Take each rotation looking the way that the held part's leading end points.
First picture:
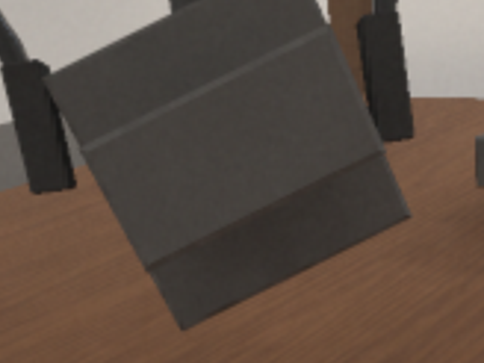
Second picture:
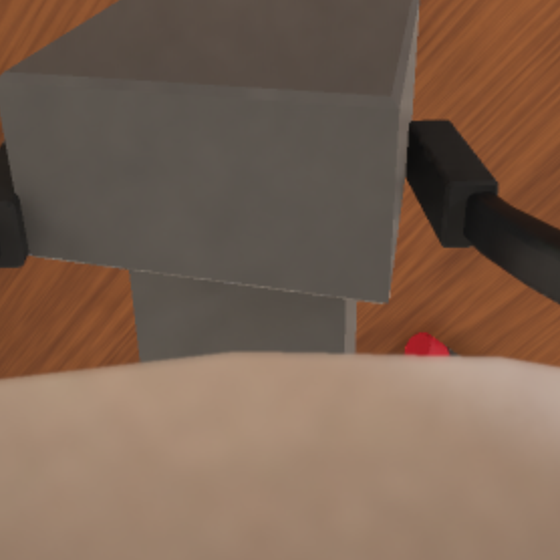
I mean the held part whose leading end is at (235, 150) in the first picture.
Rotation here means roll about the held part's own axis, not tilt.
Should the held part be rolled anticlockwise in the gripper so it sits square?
Yes
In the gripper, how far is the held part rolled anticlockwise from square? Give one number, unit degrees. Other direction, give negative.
-17
